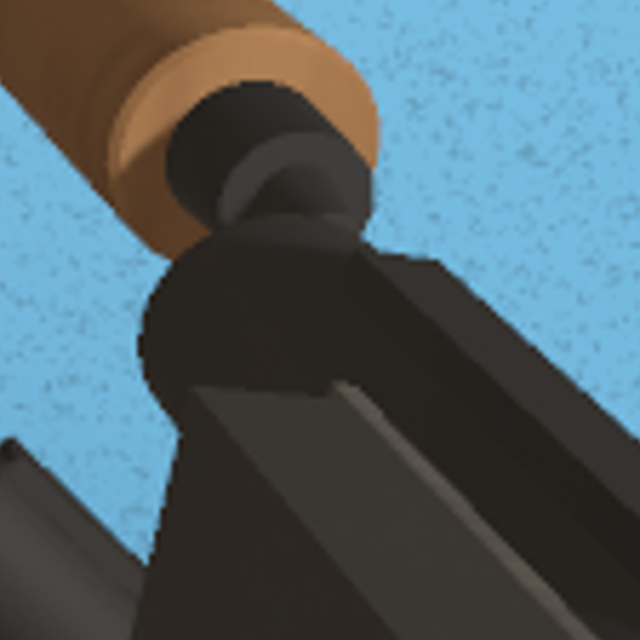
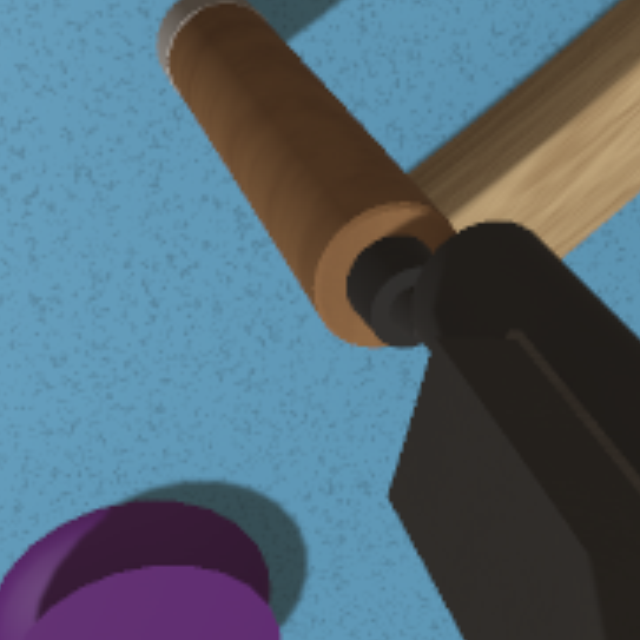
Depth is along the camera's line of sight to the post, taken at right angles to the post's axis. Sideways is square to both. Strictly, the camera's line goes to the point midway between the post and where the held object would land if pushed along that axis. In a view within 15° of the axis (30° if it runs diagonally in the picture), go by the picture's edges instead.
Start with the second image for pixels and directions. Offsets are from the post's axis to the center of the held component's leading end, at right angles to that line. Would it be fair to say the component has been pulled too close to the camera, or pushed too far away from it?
pulled

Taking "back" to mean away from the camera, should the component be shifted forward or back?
back

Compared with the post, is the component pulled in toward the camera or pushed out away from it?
Pulled in

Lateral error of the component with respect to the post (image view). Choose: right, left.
Right

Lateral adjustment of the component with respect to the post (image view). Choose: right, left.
Left

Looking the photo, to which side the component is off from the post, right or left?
Right
